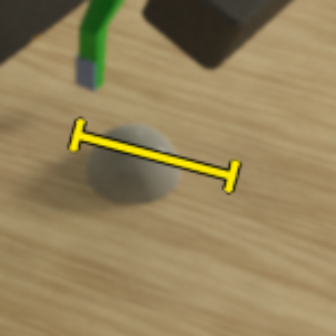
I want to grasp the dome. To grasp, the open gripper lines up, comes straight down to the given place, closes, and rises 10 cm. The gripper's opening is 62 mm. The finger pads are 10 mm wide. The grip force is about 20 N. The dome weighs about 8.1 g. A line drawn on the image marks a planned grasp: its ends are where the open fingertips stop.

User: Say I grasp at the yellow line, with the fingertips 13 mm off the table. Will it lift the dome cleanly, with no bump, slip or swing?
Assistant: No
